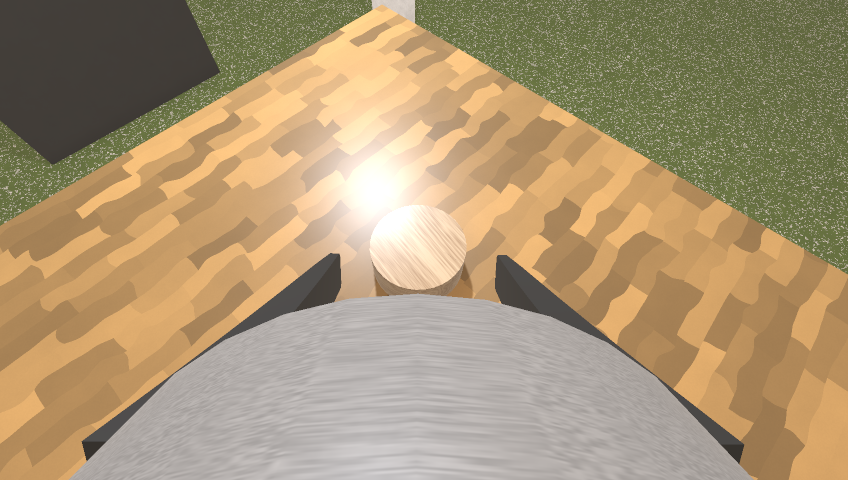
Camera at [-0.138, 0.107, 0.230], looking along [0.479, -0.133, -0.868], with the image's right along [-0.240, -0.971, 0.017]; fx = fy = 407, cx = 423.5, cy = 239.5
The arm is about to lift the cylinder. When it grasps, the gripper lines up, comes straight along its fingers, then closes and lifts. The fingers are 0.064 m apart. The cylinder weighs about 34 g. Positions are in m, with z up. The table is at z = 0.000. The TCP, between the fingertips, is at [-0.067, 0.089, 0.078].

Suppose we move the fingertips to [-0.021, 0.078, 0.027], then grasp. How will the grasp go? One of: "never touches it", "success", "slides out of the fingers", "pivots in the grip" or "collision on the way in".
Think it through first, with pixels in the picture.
Open fingertips: [364, 233] and [474, 234]
Their height above the table: 0.027 m
Way in: clear.
The fingers overlap it by 0.002 m from their tips.
They meet a corner or a slope.
That's too steep for friction to hold.
Answer: slides out of the fingers
